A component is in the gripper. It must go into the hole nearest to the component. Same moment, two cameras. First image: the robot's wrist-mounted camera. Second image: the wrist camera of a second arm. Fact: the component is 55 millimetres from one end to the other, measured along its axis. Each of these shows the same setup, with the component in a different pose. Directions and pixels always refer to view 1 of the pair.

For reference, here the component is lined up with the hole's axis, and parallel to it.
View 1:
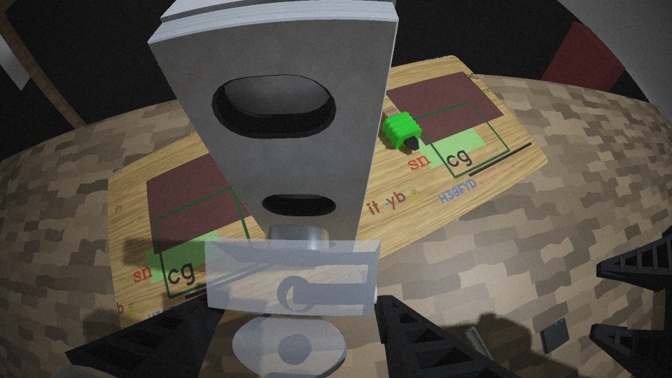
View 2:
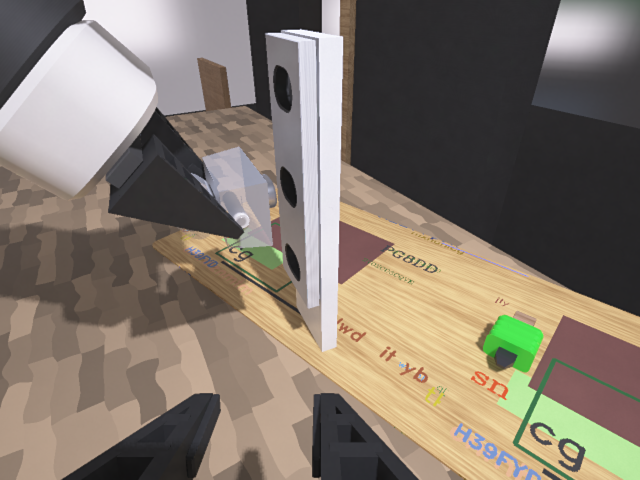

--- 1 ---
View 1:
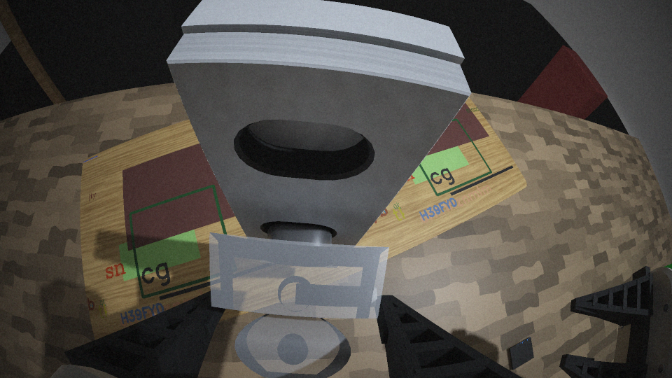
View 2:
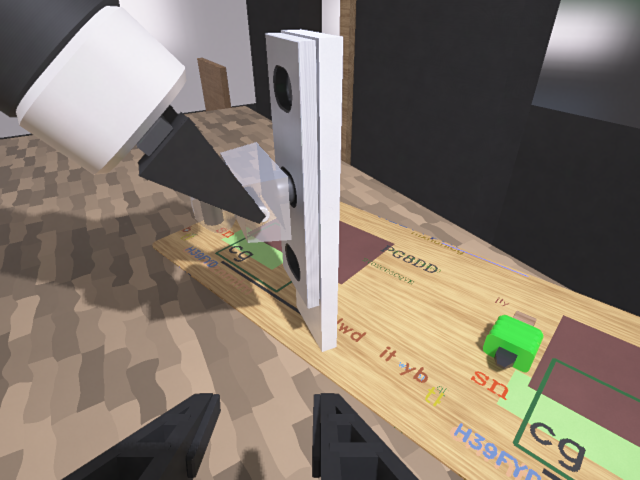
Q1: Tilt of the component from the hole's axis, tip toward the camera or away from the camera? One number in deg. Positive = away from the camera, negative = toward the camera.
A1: 0

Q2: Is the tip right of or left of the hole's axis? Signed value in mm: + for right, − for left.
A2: 1

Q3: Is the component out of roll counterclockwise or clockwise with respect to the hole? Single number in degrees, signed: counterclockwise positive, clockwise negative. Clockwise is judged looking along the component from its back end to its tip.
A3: 0

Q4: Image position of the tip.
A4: (299, 231)

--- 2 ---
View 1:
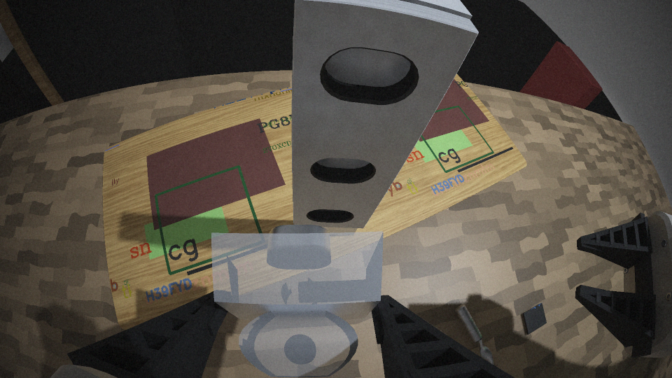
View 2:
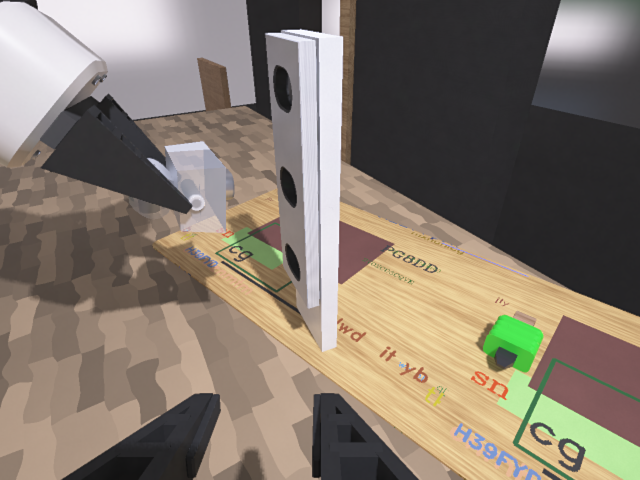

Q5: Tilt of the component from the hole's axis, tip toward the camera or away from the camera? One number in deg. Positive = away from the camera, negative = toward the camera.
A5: 8

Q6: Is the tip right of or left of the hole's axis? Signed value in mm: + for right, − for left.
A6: -18

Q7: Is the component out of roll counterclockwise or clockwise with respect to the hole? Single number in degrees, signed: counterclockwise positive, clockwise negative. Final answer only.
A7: 4

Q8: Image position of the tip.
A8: (298, 233)
